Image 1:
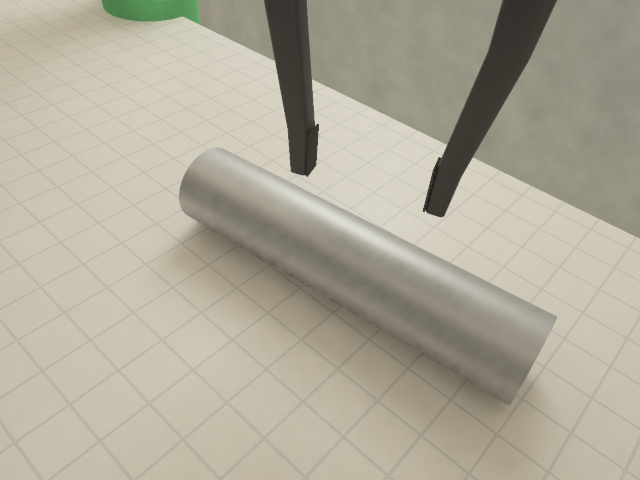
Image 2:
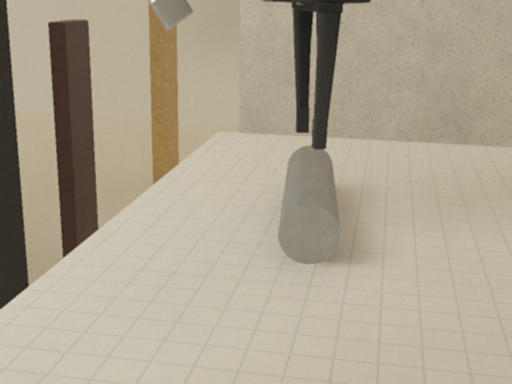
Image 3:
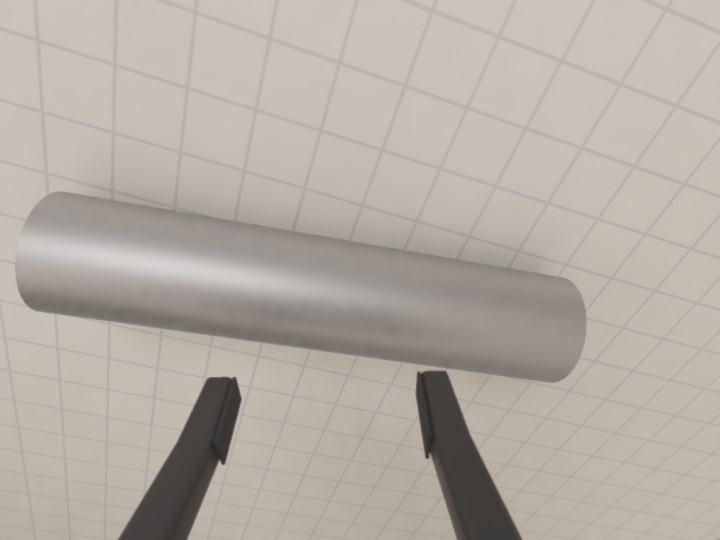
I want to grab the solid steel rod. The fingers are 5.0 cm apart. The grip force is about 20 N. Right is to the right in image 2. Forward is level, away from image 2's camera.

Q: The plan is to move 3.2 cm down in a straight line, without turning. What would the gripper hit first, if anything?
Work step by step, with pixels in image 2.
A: Path of the gripper's tip: (310, 139) to (308, 179)
Height above the table: 6.5 cm to 3.3 cm
After 2.4 cm, a finger hits the solid steel rod at (310, 178).
Answer: The solid steel rod
